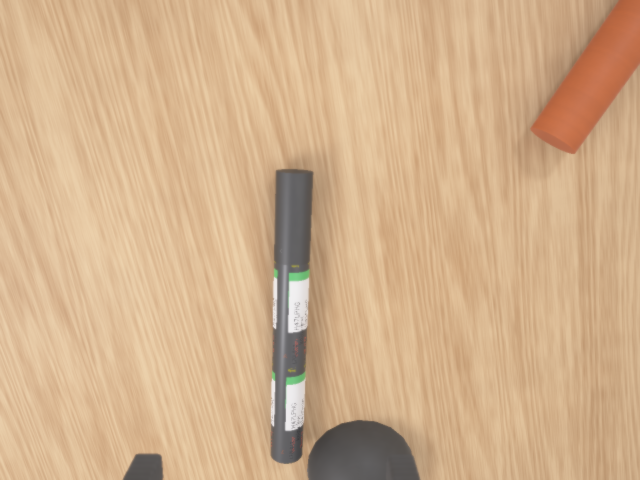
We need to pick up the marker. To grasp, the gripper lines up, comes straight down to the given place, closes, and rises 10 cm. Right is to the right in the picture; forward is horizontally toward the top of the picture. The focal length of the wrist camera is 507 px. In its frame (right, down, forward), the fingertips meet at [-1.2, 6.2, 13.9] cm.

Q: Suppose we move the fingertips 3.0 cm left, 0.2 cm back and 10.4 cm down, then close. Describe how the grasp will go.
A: A finger hits the marker on the way in.

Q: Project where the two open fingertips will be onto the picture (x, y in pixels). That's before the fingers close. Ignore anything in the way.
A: [164, 320] and [293, 321]
